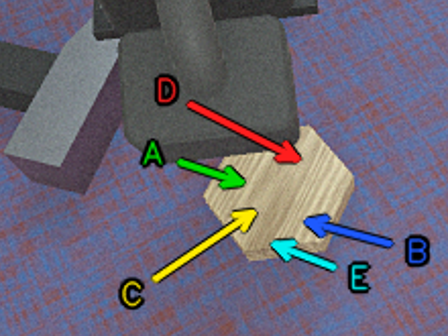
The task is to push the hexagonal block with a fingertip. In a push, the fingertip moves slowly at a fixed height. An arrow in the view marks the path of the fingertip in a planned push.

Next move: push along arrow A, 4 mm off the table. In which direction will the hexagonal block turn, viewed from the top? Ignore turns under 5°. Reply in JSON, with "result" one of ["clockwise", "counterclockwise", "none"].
{"result": "none"}
